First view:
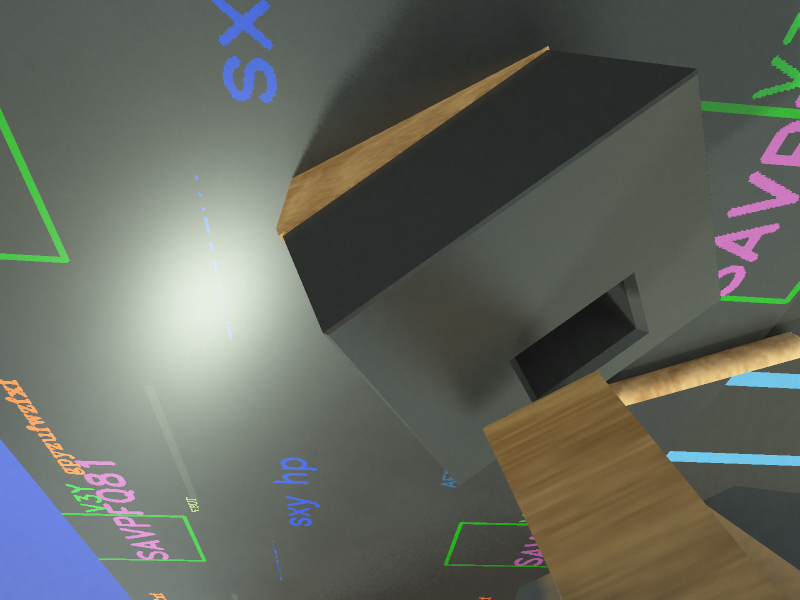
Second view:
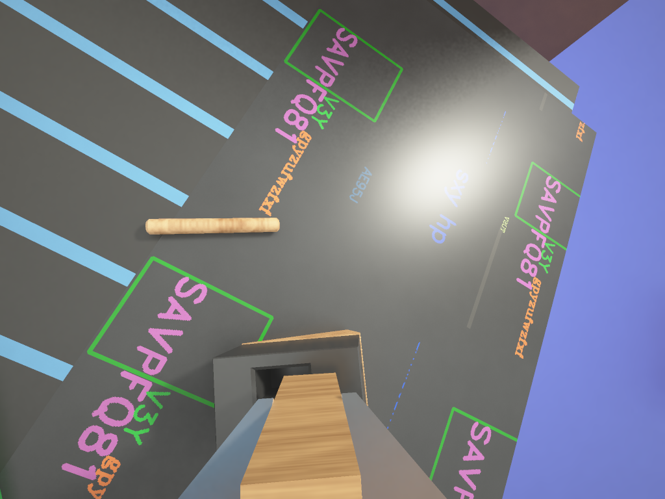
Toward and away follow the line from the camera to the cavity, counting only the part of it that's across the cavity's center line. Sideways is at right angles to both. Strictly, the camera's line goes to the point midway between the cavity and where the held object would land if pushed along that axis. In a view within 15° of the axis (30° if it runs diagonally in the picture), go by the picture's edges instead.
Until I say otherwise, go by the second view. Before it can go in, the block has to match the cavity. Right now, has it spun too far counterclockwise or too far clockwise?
clockwise
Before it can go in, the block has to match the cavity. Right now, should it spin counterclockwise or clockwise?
counterclockwise
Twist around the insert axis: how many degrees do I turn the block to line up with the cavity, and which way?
2.6°, counterclockwise
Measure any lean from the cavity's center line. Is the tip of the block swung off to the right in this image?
No.
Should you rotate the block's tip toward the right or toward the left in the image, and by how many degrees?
Toward the right, 8.2°
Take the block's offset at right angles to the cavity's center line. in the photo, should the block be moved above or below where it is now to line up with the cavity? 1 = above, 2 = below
2
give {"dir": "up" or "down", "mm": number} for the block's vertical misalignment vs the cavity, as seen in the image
{"dir": "up", "mm": 2}
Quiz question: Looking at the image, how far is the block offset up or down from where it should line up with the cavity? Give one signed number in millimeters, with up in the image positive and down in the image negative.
+2 mm
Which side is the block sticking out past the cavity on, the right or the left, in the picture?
right
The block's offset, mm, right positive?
15 mm
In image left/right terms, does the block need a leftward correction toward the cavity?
Yes
